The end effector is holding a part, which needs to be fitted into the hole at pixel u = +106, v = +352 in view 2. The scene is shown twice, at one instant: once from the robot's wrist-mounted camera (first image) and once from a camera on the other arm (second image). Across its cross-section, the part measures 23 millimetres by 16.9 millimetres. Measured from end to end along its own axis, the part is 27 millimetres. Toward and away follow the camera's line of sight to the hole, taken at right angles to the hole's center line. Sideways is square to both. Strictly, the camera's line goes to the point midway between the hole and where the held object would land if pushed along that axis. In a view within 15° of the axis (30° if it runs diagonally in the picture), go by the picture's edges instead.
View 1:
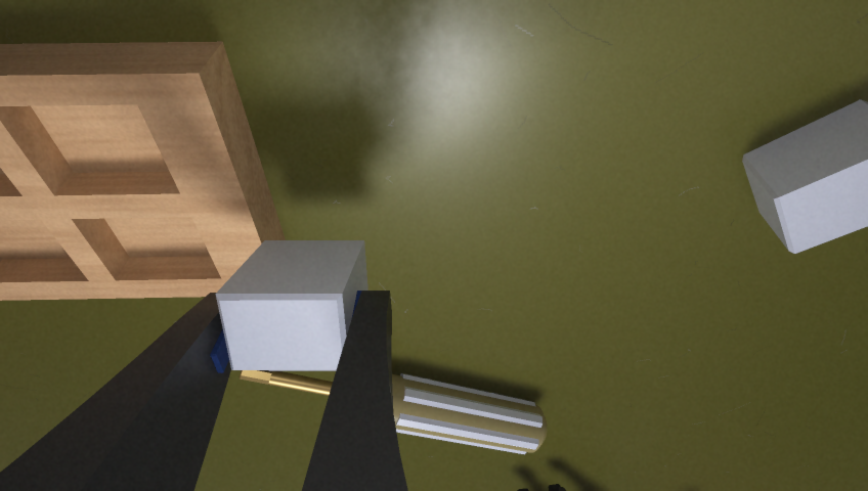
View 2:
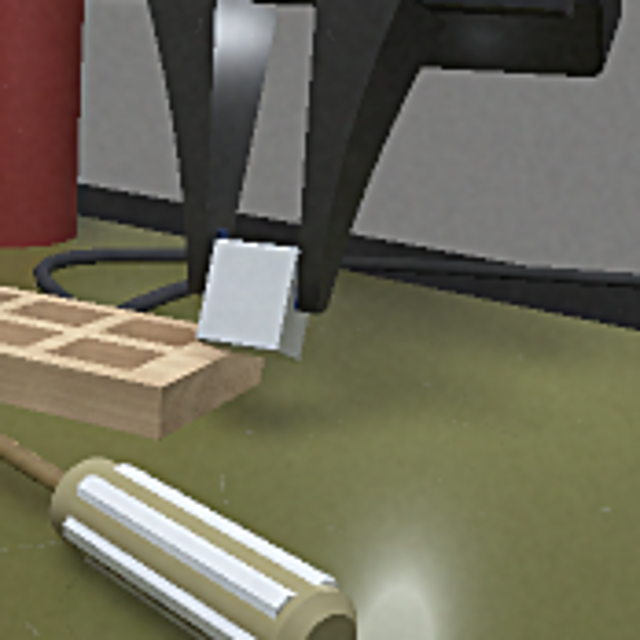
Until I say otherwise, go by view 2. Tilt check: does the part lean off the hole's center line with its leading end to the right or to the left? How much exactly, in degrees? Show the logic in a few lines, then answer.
Leading end at [247, 352]
20 mm back along its center line: [262, 277]
If it were straight, that would be at [253, 276]
The difference has a component of 11.1 px to the right
At about 3.85 px/mm, that's 11.1 / 3.85 = 2.9 mm
Its back end leans asin(2.9 / 20) = 8° that way, so its leading end points to the left
So: left, 8 deg

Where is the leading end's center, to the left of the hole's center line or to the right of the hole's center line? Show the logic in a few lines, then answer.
Leading end at [247, 352], hole at [106, 352]
Gap along the axis ≈ 8.1 mm
Pushed straight in, it lands at [244, 381]
Its miss has a component of 139.4 px to the right
Scale that way ≈ 3.66 px/mm
Offset = 139.4 / 3.66 = 38.1 mm
So: right

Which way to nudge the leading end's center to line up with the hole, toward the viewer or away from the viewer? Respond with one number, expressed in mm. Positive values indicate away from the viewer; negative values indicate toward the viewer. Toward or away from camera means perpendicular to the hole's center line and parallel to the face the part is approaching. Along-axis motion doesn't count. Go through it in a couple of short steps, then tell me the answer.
View 2: leading end at [247, 352], hole at [106, 352]
View 1: leading end at [319, 271], hole at [151, 250]
Let g be the gap along the axis, d the offset away from view 2's camera, and s the offset to the right in view 2
s ≈ 38.0 mm
In view 2 it looks 1.7 mm out along the axis: 0.96 g + 0.28 d - 0.02 s = 1.7
In view 1 it looks 33.1 mm across the axis (right is positive): -0.92 d + 0.39 s = 33.1
Solving: g = 8.4 mm, d = -19.9 mm
So: 19.9

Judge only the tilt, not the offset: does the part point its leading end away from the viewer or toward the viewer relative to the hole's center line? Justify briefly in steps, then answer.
If it were straight, the part would be seen about 74° from end-on
It's seen about 95° from end-on
Its back end leans 95 - 74 = 21° away from the viewer, so its leading end points toward the viewer
So: toward
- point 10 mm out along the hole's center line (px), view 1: [133, 281]
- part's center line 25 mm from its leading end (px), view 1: [286, 329]
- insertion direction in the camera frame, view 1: [-0.02, -0.70, 0.72]
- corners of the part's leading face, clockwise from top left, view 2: [199, 341], [274, 353], [294, 362], [222, 351]
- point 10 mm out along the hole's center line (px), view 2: [108, 318]
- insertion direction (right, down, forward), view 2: [-0.05, 0.92, 0.38]
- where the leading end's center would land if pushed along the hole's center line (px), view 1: [324, 247]
